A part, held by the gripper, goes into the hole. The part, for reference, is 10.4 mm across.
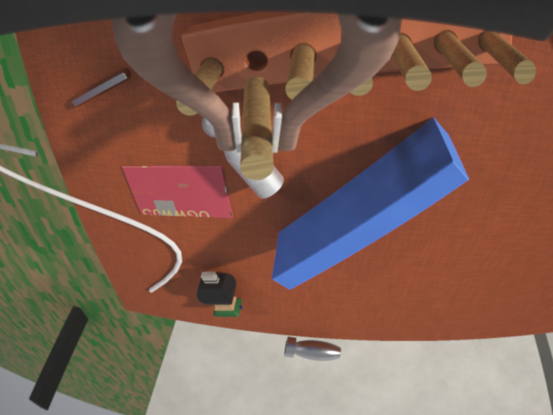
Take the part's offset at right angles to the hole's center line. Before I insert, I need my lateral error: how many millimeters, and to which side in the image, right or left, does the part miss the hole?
4.5 mm, right

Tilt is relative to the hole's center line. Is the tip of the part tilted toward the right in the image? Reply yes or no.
no
